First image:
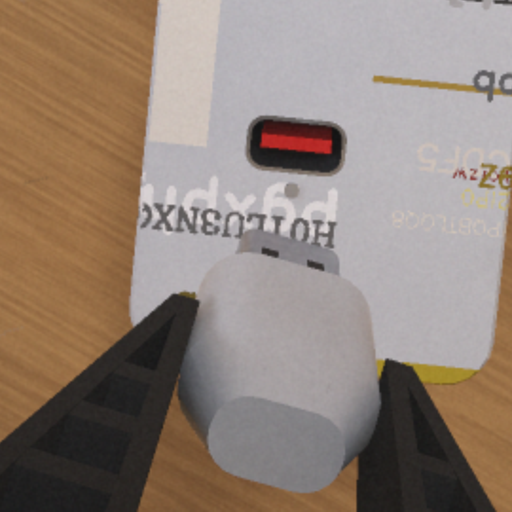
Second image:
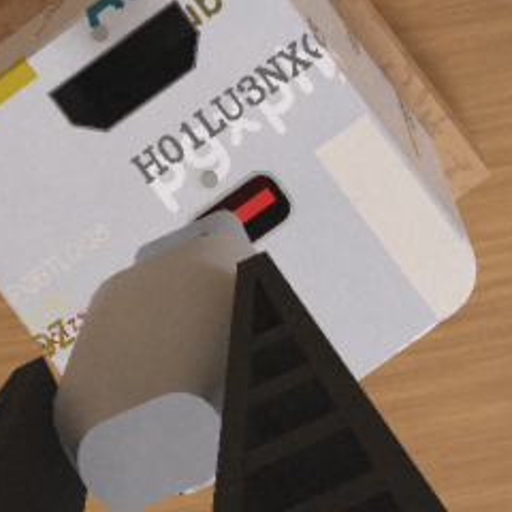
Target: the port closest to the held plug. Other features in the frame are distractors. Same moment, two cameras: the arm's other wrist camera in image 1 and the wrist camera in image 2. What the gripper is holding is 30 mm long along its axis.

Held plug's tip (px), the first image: (286, 262)
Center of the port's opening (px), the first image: (296, 145)
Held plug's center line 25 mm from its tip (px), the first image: (278, 407)
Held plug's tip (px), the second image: (193, 253)
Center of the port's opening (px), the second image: (240, 219)
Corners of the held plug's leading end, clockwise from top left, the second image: (129, 250), (232, 203), (258, 256), (155, 302)
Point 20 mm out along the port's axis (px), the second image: (233, 312)
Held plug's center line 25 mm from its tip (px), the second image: (160, 411)
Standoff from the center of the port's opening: 18 mm
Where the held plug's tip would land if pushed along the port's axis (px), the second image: (205, 176)
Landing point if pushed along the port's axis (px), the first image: (293, 194)

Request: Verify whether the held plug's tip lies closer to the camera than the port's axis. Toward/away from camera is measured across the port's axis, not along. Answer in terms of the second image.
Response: Yes

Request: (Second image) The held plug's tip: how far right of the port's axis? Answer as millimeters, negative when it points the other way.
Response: -5

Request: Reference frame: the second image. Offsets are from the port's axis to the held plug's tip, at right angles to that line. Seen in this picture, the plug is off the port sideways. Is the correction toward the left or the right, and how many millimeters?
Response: Toward the right, 5 mm

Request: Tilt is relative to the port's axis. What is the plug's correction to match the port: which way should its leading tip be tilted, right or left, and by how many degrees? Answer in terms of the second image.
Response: Left, 2 degrees

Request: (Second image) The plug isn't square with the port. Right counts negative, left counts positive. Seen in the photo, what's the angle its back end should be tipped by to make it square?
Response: -2°

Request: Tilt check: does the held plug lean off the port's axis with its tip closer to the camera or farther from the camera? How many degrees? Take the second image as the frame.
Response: 0°

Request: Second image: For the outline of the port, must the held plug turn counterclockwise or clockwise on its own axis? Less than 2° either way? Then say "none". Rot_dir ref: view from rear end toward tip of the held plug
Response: Counterclockwise

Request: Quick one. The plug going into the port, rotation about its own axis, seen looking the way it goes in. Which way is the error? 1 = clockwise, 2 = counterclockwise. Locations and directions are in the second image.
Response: 1
